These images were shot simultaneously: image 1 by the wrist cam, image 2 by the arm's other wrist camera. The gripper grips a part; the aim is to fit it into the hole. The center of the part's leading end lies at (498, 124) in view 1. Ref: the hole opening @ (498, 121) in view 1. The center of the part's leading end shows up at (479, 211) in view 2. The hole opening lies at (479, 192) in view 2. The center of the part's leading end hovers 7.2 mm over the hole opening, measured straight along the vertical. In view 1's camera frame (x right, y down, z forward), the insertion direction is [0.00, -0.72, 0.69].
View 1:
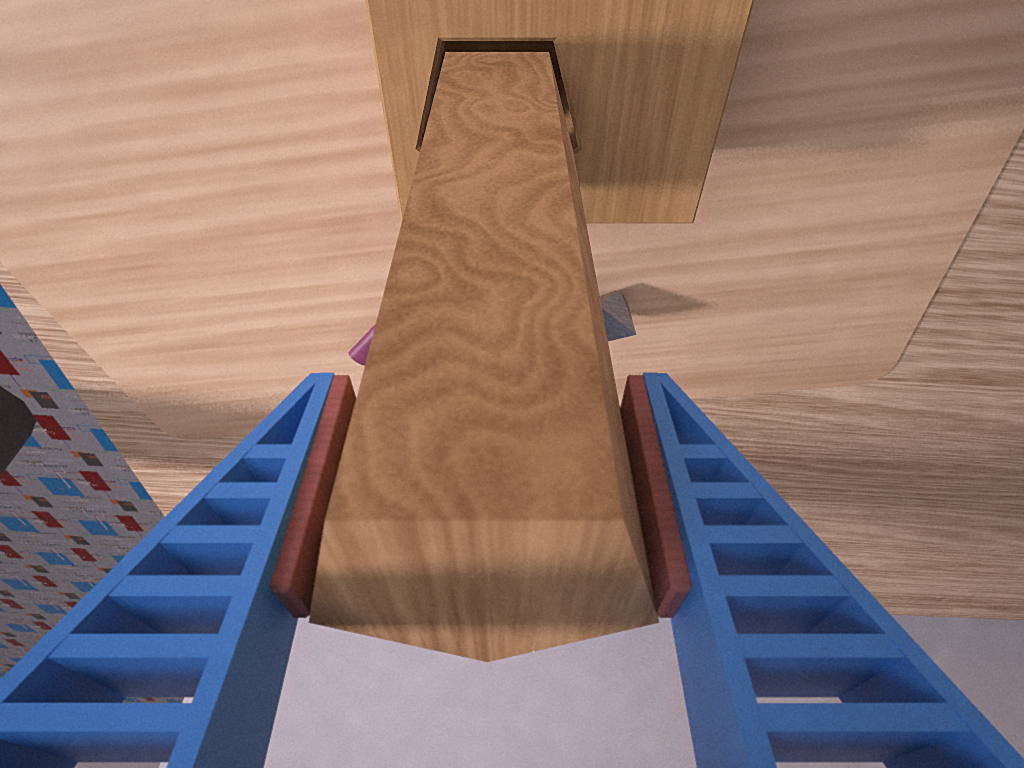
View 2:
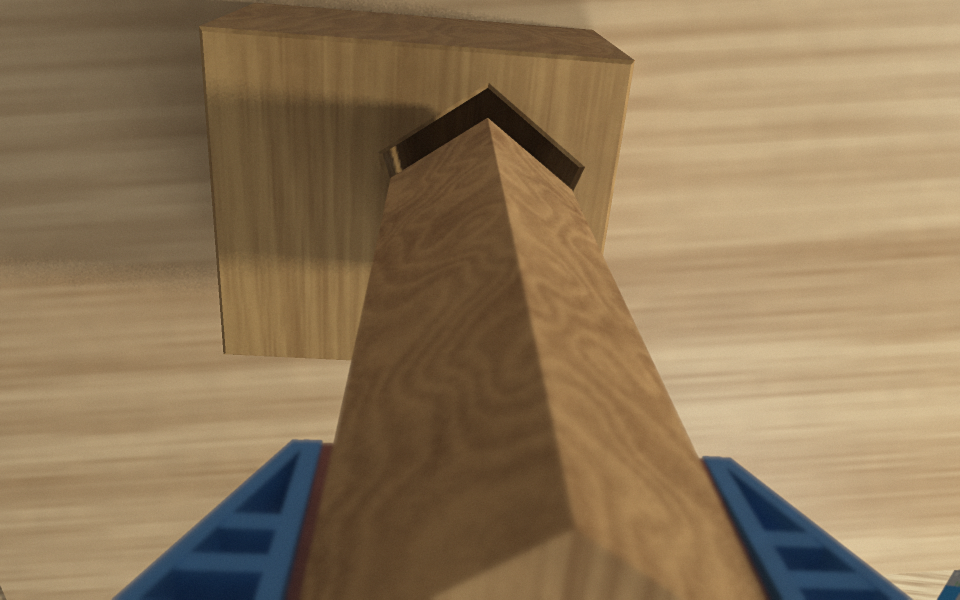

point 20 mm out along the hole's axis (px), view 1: (497, 154)
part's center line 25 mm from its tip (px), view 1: (496, 170)
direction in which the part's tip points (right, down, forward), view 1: [0.00, -0.72, 0.69]
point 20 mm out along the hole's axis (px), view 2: (483, 223)
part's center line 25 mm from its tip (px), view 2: (484, 256)
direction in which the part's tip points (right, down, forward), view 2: [-0.04, -0.44, 0.90]
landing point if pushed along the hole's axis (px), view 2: (478, 200)
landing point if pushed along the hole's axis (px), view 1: (498, 113)

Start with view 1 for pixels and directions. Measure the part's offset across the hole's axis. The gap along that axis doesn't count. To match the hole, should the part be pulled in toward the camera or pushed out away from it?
Pushed out
